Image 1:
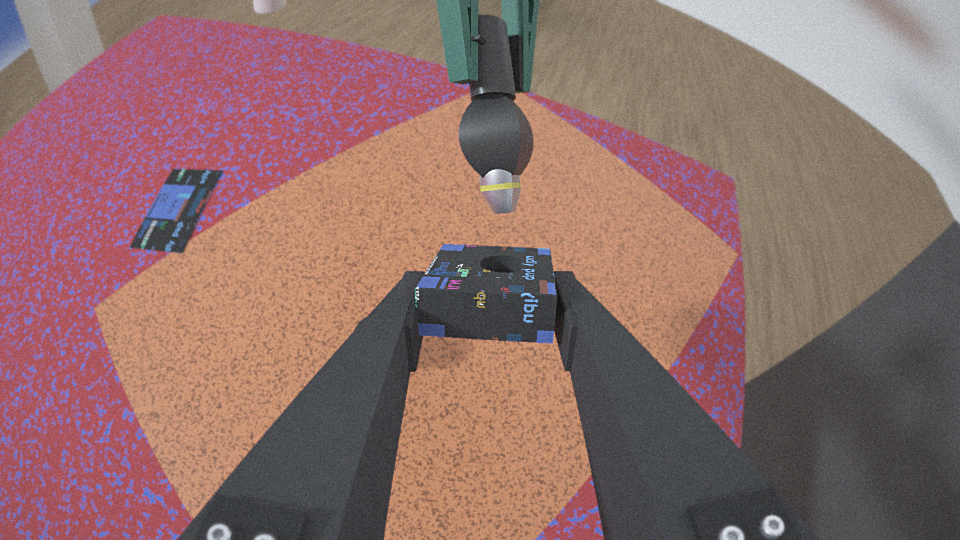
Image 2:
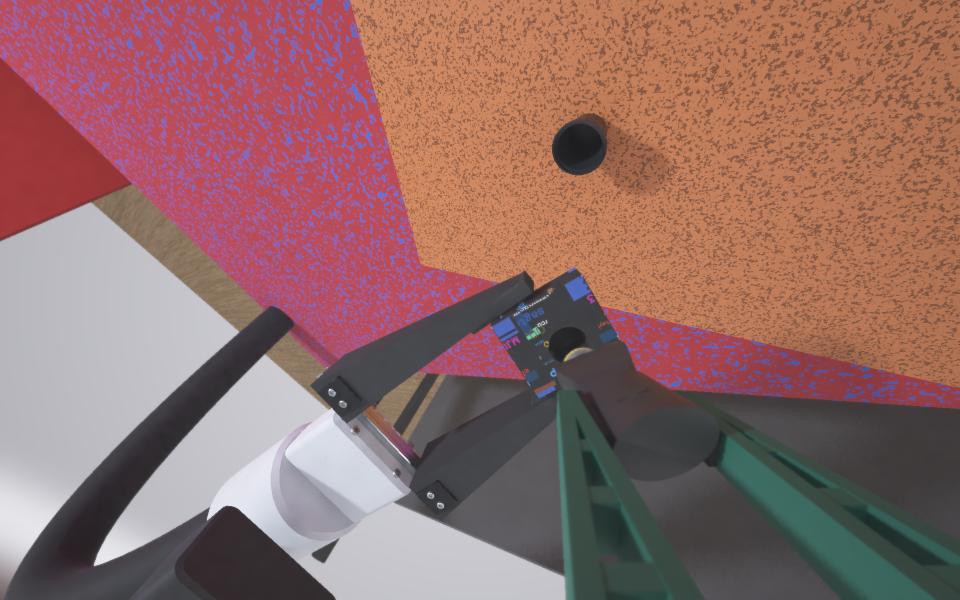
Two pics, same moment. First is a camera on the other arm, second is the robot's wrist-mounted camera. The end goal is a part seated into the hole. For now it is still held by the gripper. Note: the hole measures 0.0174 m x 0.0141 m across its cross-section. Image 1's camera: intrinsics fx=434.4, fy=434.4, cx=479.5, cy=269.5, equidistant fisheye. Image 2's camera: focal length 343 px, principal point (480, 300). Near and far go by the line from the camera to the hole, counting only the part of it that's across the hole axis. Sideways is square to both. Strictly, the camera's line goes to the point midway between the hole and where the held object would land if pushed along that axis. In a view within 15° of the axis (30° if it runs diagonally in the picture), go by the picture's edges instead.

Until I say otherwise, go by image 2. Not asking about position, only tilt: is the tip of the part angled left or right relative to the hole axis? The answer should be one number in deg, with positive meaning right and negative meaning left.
-8
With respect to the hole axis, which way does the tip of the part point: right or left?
Left
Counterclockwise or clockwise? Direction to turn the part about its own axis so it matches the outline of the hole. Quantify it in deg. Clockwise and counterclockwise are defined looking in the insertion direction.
Counterclockwise, 10 degrees
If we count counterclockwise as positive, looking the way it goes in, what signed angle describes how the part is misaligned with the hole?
-10°
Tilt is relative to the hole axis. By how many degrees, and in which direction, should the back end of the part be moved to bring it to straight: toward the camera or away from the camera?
9°, away from the camera
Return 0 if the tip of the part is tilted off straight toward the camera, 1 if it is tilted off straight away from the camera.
1
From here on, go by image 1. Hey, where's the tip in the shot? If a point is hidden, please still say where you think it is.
(506, 212)
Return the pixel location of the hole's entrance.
(504, 263)
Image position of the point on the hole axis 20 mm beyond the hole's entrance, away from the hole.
(506, 205)
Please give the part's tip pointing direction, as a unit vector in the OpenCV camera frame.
[0.11, 0.98, 0.18]
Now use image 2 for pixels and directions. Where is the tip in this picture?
(577, 363)
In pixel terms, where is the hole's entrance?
(568, 345)
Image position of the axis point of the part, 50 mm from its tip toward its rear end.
(634, 414)
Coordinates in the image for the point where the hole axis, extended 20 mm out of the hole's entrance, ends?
(577, 366)
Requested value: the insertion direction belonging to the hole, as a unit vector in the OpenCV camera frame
[0.07, -0.27, 0.96]
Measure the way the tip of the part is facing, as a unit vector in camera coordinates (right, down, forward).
[0.01, -0.07, 1.00]
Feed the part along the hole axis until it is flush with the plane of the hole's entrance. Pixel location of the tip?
(569, 345)
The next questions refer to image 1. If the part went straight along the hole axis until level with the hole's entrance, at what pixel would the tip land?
(505, 263)
